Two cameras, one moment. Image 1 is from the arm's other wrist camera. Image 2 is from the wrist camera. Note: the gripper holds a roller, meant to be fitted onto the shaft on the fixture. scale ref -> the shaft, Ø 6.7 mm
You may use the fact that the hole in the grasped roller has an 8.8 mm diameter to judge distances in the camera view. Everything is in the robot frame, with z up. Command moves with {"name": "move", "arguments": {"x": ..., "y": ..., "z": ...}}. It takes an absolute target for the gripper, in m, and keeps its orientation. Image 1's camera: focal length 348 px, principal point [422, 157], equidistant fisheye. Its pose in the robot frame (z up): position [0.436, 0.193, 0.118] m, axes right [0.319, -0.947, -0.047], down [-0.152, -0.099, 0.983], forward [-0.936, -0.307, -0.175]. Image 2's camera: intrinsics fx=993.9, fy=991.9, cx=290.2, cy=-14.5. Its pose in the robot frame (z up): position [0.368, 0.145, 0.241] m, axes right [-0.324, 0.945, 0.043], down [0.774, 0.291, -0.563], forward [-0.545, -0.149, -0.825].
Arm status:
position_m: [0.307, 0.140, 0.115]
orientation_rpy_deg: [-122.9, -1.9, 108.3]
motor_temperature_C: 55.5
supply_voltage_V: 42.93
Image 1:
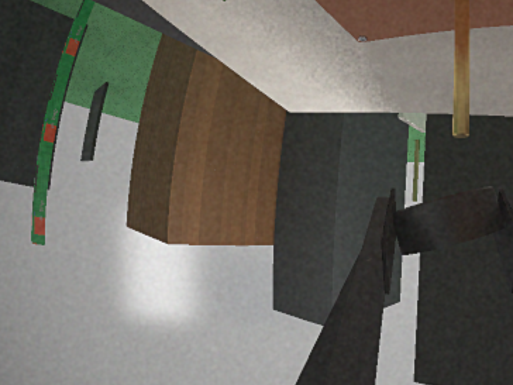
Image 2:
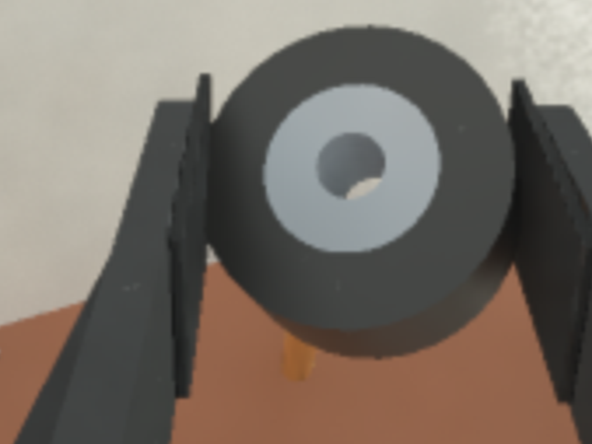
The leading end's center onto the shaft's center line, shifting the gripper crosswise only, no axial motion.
{"name": "move", "arguments": {"x": 0.309, "y": 0.134, "z": 0.115}}
